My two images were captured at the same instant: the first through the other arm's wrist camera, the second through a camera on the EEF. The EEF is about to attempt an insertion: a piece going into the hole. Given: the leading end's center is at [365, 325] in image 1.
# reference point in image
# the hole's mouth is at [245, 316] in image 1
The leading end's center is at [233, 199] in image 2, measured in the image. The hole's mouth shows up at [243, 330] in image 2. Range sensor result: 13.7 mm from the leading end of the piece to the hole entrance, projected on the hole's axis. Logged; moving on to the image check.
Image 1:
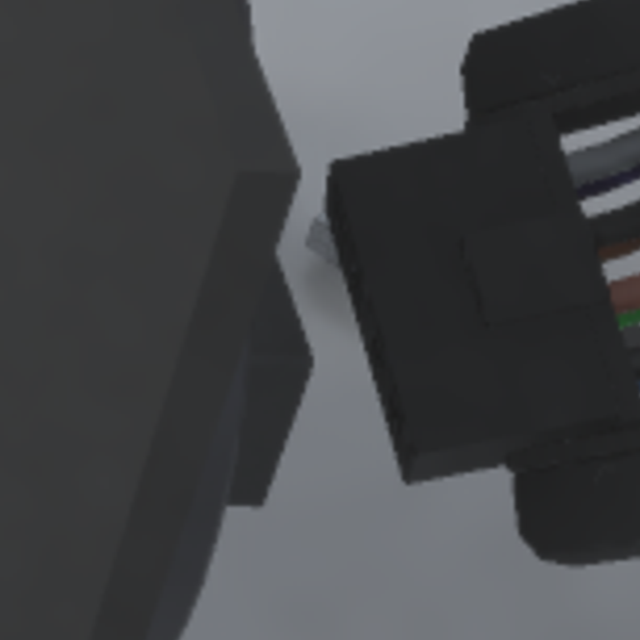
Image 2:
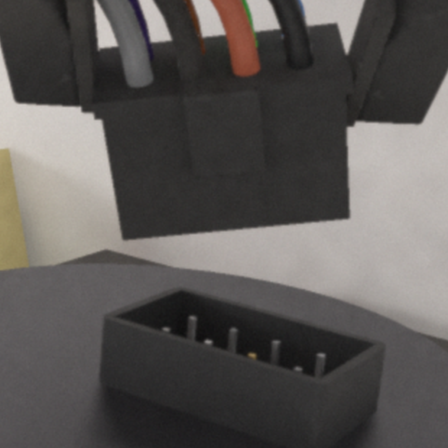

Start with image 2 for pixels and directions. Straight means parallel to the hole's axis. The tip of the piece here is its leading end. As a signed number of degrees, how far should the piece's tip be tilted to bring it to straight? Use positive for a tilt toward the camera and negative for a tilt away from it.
+19°
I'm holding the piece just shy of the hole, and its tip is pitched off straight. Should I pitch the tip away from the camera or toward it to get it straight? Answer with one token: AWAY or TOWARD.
TOWARD
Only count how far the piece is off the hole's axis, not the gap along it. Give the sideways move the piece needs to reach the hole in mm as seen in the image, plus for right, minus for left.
+2.9 mm
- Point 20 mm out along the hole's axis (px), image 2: [261, 165]
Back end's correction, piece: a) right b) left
a
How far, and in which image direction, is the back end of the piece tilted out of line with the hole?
10° to the left
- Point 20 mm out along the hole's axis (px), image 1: [482, 326]
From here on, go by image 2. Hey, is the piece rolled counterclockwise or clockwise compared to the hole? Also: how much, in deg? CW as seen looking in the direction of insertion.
Counterclockwise, 32 degrees
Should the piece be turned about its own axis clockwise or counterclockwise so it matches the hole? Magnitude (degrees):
Clockwise, 32 degrees
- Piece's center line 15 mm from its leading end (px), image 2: [222, 89]
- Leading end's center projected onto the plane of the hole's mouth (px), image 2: [223, 304]
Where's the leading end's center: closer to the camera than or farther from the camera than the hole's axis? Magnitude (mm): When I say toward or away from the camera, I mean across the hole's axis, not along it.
Farther, 8.9 mm
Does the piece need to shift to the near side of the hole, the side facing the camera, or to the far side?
near
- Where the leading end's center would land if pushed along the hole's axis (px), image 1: [210, 319]
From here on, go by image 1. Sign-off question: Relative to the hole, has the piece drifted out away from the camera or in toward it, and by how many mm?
Out away from the camera, 9.4 mm
